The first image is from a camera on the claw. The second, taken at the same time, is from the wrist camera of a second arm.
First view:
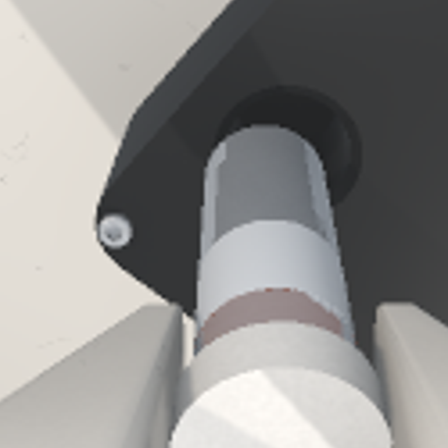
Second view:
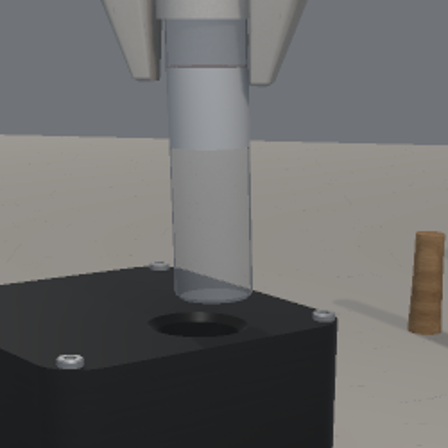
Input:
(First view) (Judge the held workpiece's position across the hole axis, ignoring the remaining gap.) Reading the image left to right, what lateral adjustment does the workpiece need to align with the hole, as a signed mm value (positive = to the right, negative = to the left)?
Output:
+3.7 mm

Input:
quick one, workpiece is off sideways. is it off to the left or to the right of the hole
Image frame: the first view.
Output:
to the left

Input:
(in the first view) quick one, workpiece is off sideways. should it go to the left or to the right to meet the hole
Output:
to the right

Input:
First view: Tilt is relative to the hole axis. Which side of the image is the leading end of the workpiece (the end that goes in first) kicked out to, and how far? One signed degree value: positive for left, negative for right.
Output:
2°

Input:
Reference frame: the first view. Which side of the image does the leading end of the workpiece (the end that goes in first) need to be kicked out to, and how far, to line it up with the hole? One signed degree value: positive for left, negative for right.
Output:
-2°

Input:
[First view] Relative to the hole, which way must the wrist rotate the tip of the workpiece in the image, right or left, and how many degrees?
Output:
Right, 2 degrees

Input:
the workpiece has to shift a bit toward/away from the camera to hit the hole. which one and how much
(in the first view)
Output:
toward, 1.1 mm
